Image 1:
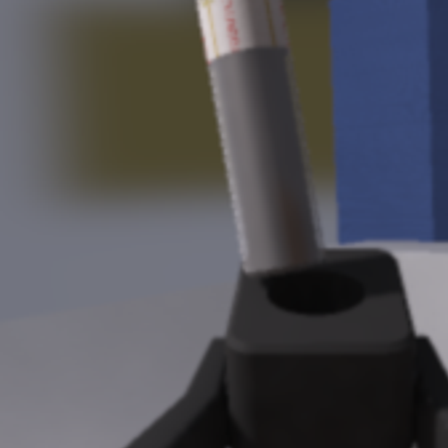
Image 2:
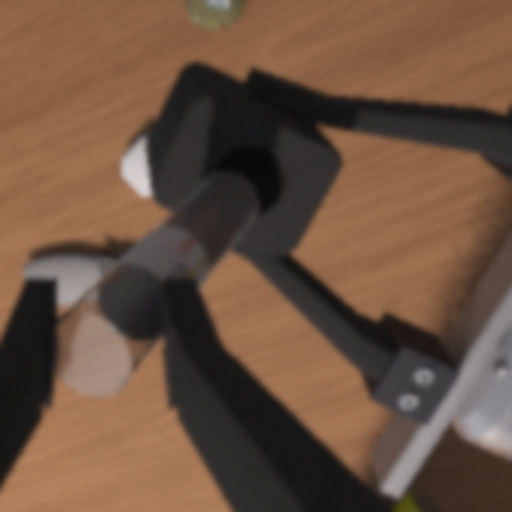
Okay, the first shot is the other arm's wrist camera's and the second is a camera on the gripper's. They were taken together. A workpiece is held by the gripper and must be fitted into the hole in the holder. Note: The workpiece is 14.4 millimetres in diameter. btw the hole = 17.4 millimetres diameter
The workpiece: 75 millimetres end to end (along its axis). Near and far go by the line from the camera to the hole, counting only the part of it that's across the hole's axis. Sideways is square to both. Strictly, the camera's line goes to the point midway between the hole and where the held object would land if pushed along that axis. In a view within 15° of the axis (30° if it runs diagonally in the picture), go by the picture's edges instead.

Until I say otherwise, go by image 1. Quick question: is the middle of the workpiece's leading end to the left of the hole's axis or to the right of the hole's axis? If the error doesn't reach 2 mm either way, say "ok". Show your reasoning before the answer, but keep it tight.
Leading end at (286, 270), hole at (316, 291)
Gap along the axis ≈ 2.8 mm
Pushed straight in, it lands at (287, 284)
Its miss has a component of 29.1 px to the left
Scale that way ≈ 5.73 px/mm
Offset = 29.1 / 5.73 = 5.1 mm
Final answer: left

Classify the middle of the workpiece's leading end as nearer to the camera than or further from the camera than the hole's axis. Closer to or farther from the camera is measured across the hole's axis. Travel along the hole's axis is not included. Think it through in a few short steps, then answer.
Image 1: leading end at (286, 270), hole at (316, 291)
Image 2: leading end at (229, 200), hole at (248, 181)
Let g be the gap along the axis, d the offset away from image 1's camera, and s the offset to the right in image 1
s ≈ -5.1 mm
In image 1 it looks 3.8 mm out along the axis: 0.89 g + 0.45 d + 0.01 s = 3.8
In image 2 it looks 2.0 mm out along the axis: 0.36 g - 0.7 d - 0.62 s = 2.0
Solving: g = 2.8 mm, d = 3.1 mm
Final answer: further

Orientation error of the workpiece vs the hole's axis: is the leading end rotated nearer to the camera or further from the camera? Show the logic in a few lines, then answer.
If it were straight, the workpiece would be seen about 65° from end-on
It's seen about 87° from end-on
Its tail end leans 87 - 65 = 22° further from the camera, so its leading end points nearer to the camera
Final answer: nearer

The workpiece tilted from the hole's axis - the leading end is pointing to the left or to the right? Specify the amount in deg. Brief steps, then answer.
Leading end at (286, 270)
30 mm back along its center line: (257, 101)
If it were straight, that would be at (282, 100)
The difference has a component of 27.4 px to the left
At about 5.98 px/mm, that's 27.4 / 5.98 = 4.6 mm
Its tail end leans asin(4.6 / 30) = 9° that way, so its leading end points to the right
Final answer: right, 9°
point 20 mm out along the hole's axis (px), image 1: (315, 181)
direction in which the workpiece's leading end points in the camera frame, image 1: [0.17, 0.99, 0.00]
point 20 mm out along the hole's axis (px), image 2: (263, 213)
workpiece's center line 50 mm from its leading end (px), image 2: (148, 288)
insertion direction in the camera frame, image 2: [-0.01, -0.31, 0.95]
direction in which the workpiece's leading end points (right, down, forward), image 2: [0.40, -0.28, 0.87]
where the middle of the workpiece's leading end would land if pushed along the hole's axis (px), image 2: (227, 196)

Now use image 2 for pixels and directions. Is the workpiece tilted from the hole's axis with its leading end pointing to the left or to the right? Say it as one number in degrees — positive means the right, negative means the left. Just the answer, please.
22

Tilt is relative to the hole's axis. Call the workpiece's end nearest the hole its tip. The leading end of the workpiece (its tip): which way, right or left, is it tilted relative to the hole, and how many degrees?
Right, 22°
